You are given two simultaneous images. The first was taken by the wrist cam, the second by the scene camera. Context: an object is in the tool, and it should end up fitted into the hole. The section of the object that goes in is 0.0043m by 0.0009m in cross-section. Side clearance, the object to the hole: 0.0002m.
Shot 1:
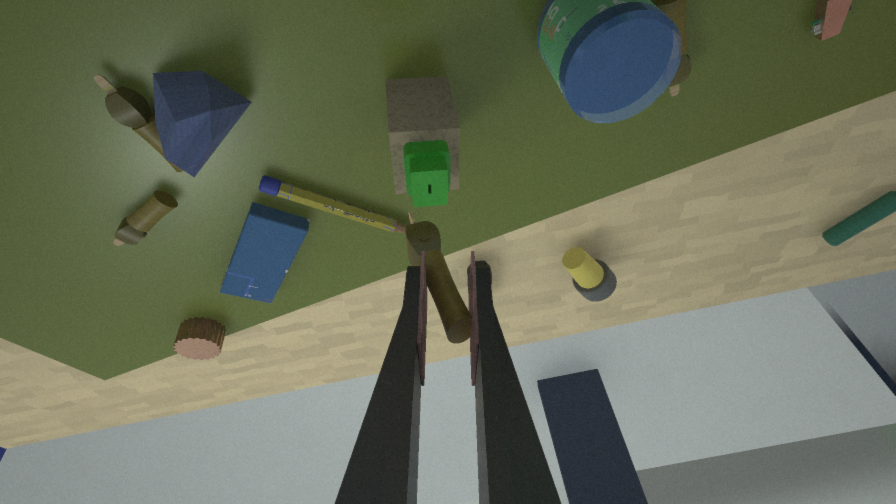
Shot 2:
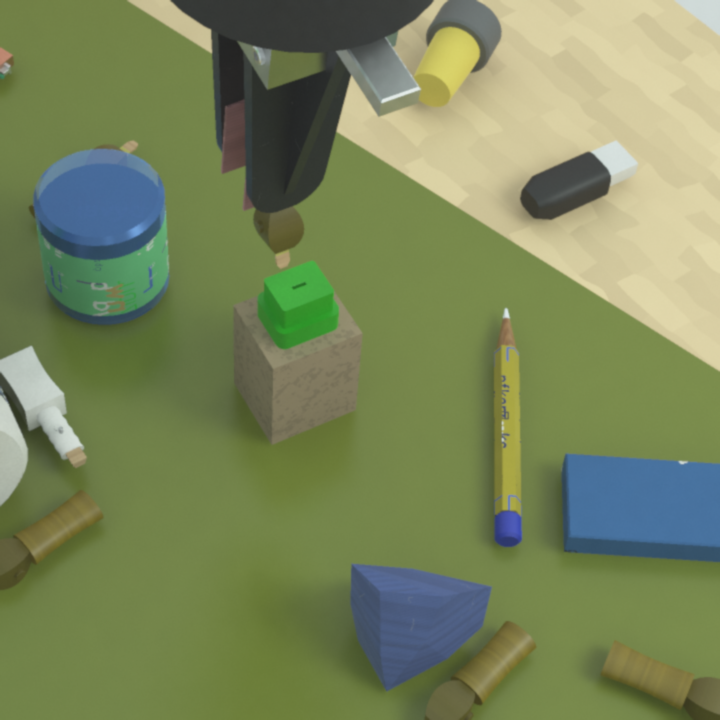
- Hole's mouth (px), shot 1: (430, 189)
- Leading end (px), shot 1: (409, 213)
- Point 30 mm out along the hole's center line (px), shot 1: (438, 243)
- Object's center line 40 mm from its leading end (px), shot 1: (449, 303)
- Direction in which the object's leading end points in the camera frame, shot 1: [-0.34, -0.70, 0.63]
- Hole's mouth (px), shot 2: (298, 285)
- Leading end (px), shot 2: (283, 267)
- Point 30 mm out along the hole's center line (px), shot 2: (301, 222)
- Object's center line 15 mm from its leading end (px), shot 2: (279, 227)
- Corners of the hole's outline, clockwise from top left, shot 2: (291, 286), (304, 281), (306, 284), (293, 289)
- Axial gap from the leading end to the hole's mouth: 25 mm
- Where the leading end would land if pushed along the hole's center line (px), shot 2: (282, 318)
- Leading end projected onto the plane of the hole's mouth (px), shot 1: (405, 169)
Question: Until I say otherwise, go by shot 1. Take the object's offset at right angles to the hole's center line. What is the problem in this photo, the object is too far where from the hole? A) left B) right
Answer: A
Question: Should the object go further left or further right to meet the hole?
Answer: right
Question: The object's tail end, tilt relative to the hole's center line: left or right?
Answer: Right
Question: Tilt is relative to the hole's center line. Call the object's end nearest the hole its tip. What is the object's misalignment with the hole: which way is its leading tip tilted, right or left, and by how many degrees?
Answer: Left, 13 degrees
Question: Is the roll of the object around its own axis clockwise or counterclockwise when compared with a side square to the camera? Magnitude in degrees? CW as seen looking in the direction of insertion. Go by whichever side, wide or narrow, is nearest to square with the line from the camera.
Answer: Unclear from this view: probably between 23 degrees clockwise and 6 degrees counterclockwise. I'd look again from closer, or from another side.
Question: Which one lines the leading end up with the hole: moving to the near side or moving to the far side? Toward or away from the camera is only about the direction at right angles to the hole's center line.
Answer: Far side
